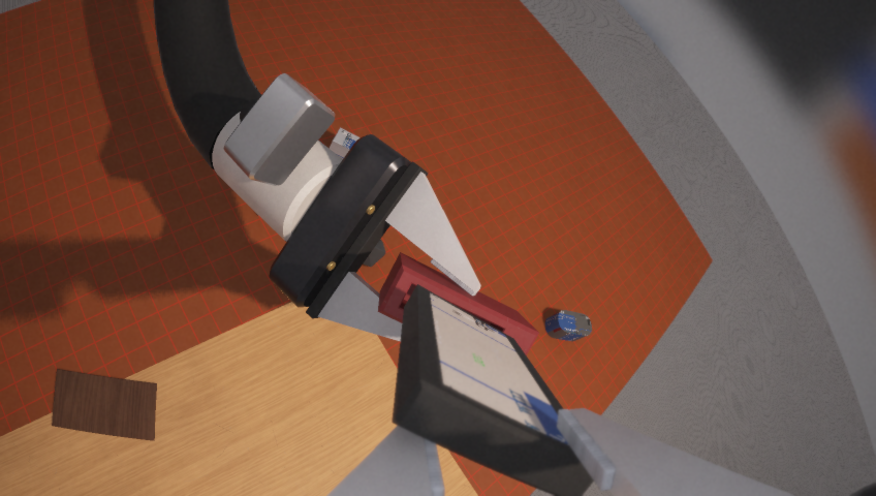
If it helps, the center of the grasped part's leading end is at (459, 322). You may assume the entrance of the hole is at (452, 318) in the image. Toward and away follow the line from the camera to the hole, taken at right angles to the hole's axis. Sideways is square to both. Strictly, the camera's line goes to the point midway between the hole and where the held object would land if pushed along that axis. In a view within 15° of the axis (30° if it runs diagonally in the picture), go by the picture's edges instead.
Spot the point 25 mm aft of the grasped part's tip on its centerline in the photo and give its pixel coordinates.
(466, 341)
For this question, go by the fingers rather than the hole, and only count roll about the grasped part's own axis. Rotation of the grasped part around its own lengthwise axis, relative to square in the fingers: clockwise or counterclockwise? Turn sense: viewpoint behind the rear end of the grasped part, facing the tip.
clockwise
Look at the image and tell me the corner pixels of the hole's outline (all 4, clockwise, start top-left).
(411, 283), (504, 329), (491, 351), (399, 307)
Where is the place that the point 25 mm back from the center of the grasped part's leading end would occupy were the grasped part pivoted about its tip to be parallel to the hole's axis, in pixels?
(470, 342)
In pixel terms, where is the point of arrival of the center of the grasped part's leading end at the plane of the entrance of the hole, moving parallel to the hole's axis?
(454, 312)
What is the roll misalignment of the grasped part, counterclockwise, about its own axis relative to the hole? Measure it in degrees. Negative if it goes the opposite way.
-3
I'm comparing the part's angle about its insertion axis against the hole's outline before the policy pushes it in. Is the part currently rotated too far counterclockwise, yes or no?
No.
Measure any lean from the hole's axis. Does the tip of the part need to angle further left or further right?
Further left
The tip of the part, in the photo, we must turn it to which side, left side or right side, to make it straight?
left
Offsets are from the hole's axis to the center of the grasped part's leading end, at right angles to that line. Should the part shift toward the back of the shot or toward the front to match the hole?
Toward the back
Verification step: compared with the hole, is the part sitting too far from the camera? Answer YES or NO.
NO
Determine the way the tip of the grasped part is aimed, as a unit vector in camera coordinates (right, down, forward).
[-0.05, -0.10, 0.99]
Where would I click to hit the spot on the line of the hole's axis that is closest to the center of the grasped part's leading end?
(458, 329)
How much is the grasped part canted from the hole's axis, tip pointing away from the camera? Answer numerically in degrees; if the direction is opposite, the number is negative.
+3
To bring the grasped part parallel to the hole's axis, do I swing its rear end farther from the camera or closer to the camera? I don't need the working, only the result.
farther
